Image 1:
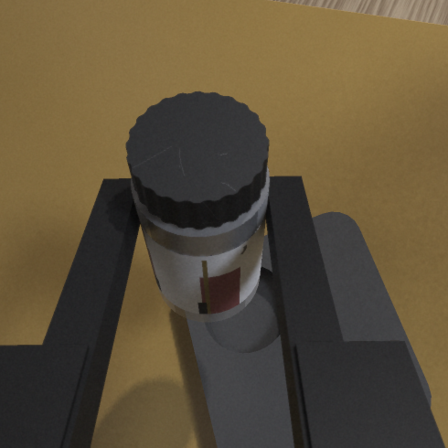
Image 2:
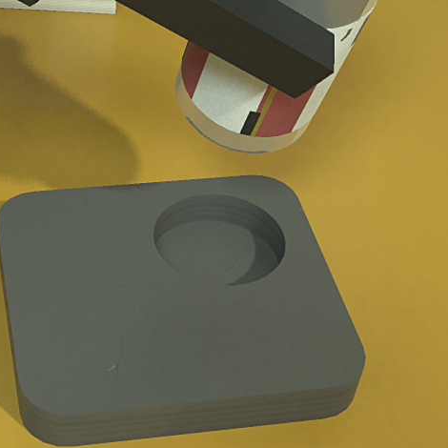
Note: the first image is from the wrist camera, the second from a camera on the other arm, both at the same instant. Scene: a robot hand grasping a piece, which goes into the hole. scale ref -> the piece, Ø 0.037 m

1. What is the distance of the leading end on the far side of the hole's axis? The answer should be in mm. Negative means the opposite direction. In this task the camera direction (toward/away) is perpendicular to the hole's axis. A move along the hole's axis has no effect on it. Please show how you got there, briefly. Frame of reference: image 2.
Image 2: leading end at [242, 99], hole at [219, 237]
Image 1: leading end at [208, 275], hole at [245, 307]
Let g be the gap along the axis, d the offset away from image 2's camera, and s the offset to the right in image 2
s ≈ -0.1 mm
In image 2 it looks 37.1 mm out along the axis: 0.73 g + 0.68 d = 37.1
In image 1 it looks 0.5 mm across the axis (down is positive): 0.64 d - 0.77 s = 0.5
Solving: g = 50.2 mm, d = 0.7 mm
Answer: 0.7
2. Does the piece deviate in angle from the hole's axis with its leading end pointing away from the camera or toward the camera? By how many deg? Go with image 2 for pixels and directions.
away, 16°
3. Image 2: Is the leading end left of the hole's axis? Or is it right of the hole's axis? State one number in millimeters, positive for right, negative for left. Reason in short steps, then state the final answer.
Leading end at [242, 99], hole at [219, 237]
Gap along the axis ≈ 49.9 mm
Pushed straight in, it lands at [219, 236]
Its miss has a component of 0.2 px left
Scale that way ≈ 3.38 px/mm
Offset = 0.2 / 3.38 = 0.1 mm
Answer: -0.1
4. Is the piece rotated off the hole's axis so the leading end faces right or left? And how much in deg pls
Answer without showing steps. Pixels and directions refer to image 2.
left, 10°
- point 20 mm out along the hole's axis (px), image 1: [232, 295]
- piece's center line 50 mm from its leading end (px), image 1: [201, 198]
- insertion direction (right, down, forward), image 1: [0.30, 0.41, 0.86]
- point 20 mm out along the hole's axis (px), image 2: [227, 186]
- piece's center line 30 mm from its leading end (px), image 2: [275, 23]
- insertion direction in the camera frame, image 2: [-0.04, 0.69, 0.72]
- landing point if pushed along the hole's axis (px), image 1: [243, 307]
